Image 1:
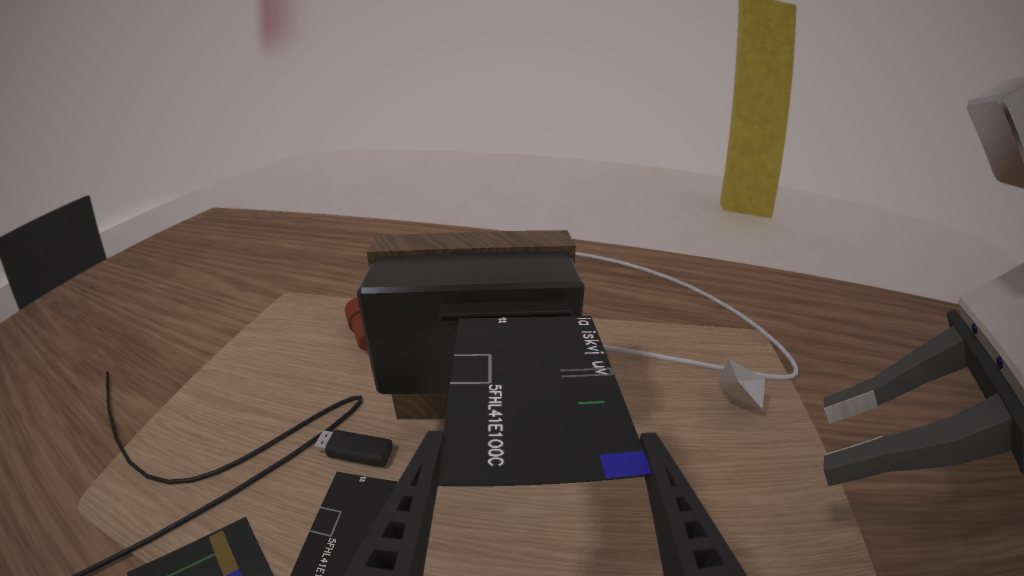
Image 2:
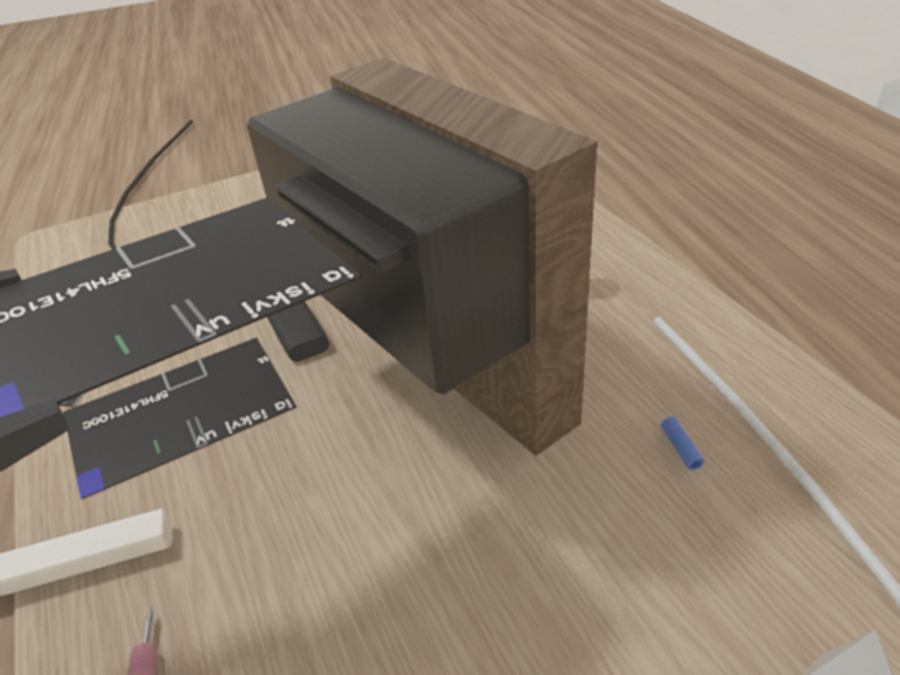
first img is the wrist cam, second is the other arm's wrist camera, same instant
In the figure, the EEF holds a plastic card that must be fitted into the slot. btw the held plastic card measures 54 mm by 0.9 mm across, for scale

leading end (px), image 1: (525, 318)
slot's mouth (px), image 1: (506, 317)
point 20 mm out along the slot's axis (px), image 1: (508, 344)
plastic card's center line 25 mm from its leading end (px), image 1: (530, 351)
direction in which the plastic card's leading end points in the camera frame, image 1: [-0.05, -0.43, 0.90]
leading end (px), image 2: (310, 233)
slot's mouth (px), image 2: (323, 225)
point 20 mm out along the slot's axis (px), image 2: (261, 253)
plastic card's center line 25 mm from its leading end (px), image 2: (223, 266)
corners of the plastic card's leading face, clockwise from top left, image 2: (269, 198), (358, 272), (358, 275), (269, 201)
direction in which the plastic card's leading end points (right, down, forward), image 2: [0.80, -0.40, 0.44]
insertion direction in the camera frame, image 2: [0.78, -0.45, 0.44]
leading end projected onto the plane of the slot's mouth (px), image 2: (335, 222)
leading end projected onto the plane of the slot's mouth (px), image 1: (524, 308)

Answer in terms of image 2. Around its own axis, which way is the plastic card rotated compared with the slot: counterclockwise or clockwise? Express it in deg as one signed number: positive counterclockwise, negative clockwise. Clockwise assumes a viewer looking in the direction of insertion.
0

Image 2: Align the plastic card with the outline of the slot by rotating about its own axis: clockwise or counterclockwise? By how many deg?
0°

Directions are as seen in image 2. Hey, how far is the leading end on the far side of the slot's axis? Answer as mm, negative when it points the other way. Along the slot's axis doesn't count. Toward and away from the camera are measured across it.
-8.6

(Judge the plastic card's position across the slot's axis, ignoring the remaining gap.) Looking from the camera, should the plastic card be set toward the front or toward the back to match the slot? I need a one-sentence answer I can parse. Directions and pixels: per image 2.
It should be set toward the back.

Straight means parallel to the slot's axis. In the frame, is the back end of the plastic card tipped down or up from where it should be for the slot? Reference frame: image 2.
up

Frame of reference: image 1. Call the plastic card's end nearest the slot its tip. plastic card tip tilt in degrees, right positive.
2

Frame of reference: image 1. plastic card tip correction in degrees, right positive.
-2
